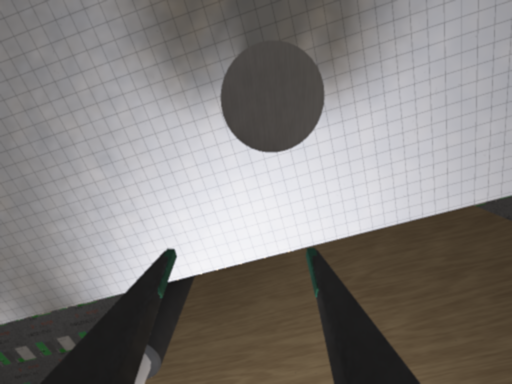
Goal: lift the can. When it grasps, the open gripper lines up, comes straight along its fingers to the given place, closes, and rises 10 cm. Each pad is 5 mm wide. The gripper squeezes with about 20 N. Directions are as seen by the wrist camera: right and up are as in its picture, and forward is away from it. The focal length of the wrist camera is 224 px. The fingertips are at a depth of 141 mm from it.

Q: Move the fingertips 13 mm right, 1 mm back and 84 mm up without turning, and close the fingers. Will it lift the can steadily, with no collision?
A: Yes
